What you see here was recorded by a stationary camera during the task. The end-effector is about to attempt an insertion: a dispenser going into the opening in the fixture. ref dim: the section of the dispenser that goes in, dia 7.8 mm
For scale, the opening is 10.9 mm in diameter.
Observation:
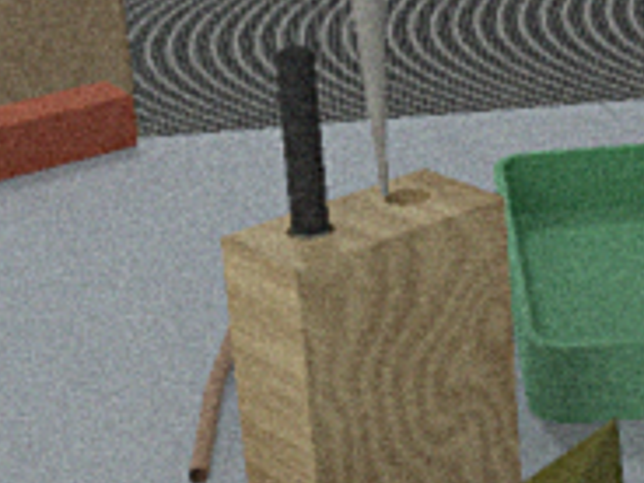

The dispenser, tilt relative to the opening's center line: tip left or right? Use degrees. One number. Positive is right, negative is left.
0
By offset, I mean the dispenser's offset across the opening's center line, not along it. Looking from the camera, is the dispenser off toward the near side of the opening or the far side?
Near side
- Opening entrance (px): (407, 196)
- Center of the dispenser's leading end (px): (384, 194)
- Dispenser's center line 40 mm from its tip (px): (369, 17)
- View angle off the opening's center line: 69°
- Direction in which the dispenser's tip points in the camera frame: [0.09, 0.92, 0.37]
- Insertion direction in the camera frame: [0.09, 0.93, 0.36]
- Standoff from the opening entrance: 6.3 mm
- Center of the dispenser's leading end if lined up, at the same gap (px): (405, 170)
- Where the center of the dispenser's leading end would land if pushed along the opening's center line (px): (386, 221)
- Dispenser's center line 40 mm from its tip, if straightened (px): (370, 17)
